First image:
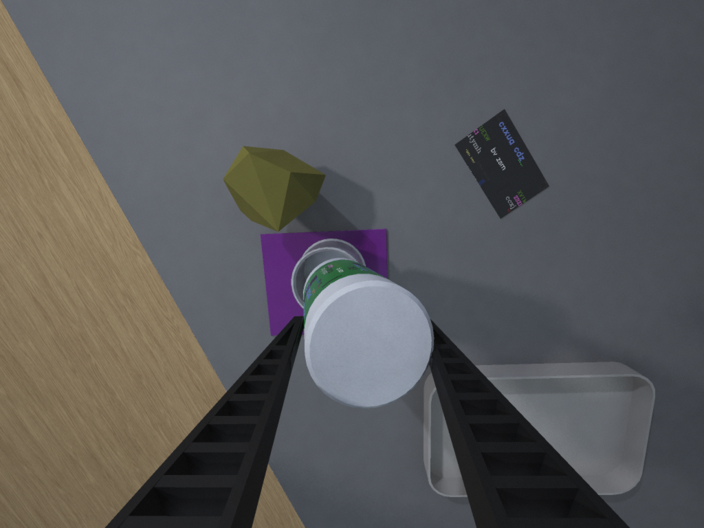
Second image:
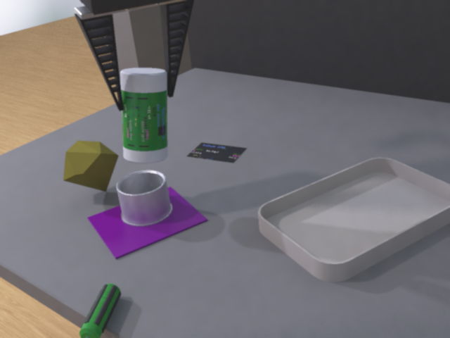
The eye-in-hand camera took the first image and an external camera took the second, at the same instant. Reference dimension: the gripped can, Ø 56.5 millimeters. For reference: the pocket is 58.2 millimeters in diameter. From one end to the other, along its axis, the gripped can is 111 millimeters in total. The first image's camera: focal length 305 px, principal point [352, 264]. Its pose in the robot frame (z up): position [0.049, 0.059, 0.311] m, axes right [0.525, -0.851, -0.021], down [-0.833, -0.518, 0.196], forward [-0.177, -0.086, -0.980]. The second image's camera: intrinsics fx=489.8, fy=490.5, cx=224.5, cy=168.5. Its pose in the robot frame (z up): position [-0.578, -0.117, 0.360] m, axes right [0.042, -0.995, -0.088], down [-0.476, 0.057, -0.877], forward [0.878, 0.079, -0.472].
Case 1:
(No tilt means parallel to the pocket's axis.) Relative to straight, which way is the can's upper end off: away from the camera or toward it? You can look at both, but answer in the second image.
Its upper end is off away from the camera.
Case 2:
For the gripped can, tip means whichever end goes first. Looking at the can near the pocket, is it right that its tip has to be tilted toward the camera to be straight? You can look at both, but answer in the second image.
No
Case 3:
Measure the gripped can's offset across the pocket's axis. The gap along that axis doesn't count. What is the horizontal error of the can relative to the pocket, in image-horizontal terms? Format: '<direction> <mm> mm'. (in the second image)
right 11.7 mm
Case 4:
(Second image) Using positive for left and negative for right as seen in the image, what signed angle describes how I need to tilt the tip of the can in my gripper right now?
-9°
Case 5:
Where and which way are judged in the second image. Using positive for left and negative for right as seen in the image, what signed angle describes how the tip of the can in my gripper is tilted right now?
9°
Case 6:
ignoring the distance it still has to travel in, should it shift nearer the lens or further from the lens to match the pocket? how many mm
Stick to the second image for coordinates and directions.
nearer the lens, 4.1 mm
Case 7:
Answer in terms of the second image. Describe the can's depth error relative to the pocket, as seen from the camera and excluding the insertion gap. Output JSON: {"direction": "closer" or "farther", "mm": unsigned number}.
{"direction": "farther", "mm": 4.1}
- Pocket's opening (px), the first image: [328, 283]
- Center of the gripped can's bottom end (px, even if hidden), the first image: [339, 293]
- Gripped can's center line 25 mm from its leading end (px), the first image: [344, 301]
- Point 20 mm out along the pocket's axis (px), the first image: [325, 290]
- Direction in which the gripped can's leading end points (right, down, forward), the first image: [-0.16, -0.11, 0.98]
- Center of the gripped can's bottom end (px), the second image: [145, 157]
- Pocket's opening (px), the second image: [141, 182]
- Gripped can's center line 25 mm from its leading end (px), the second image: [145, 138]
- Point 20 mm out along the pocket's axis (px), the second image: [138, 168]
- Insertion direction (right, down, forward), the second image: [0.09, 0.88, 0.47]
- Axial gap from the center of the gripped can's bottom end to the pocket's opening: 32.2 mm
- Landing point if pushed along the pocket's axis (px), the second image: [149, 178]
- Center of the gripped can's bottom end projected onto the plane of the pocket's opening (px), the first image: [342, 283]
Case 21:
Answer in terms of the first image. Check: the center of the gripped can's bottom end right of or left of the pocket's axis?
Right
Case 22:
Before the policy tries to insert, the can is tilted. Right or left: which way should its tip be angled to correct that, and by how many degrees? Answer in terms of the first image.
Right, 9 degrees
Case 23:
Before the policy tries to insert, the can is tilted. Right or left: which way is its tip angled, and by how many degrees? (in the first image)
Left, 9 degrees
